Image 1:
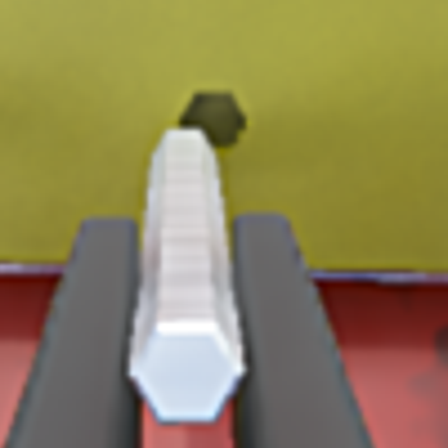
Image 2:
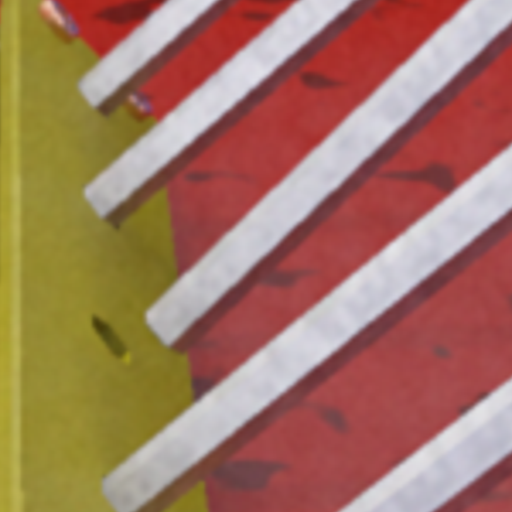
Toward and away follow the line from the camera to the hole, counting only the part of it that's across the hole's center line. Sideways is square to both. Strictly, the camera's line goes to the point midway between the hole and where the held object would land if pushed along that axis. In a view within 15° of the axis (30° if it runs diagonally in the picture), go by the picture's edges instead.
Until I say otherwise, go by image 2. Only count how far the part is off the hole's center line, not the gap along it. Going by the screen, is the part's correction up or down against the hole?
The correction is up on the screen.
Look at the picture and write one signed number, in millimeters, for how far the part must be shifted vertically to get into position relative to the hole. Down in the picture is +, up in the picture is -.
-2.3 mm
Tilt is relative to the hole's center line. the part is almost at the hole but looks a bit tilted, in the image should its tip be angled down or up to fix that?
its tip should be angled up.
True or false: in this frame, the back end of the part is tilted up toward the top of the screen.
True
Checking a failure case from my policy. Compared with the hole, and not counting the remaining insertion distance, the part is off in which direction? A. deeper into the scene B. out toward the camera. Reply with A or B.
B
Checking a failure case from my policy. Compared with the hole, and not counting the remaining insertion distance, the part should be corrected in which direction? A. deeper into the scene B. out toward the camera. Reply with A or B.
A
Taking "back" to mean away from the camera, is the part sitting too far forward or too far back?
too far forward
